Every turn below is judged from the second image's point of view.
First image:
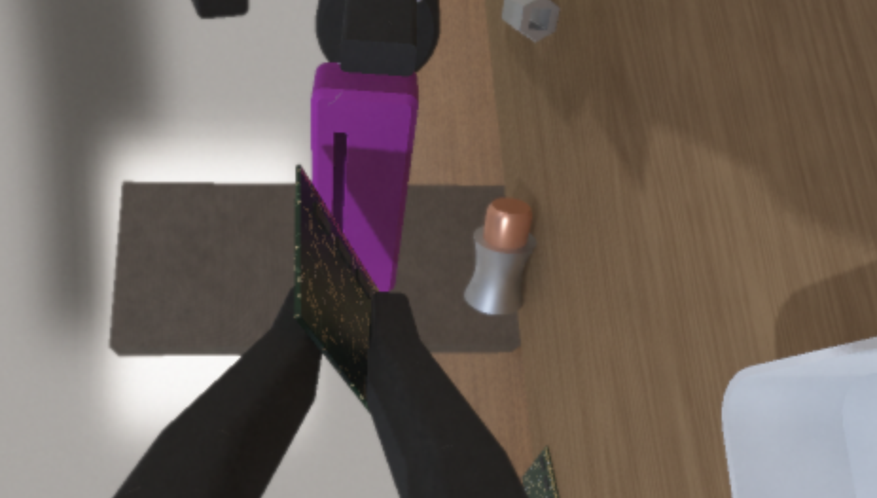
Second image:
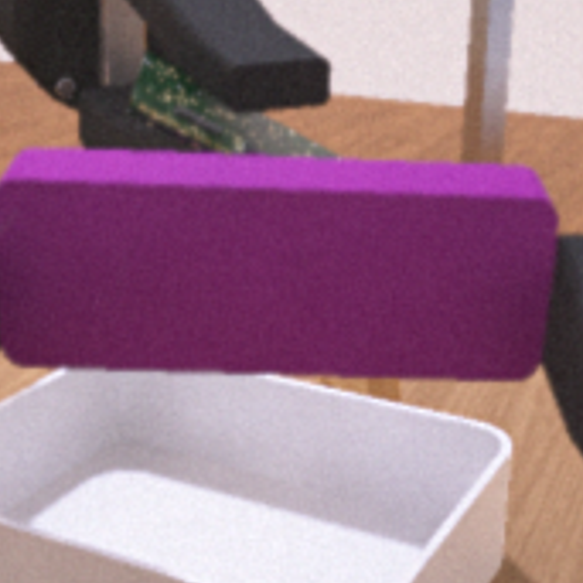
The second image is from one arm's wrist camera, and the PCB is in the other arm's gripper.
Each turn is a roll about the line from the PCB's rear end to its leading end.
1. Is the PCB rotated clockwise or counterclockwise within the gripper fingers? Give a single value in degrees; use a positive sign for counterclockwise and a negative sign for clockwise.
-28

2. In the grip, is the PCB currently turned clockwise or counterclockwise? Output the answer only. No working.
clockwise
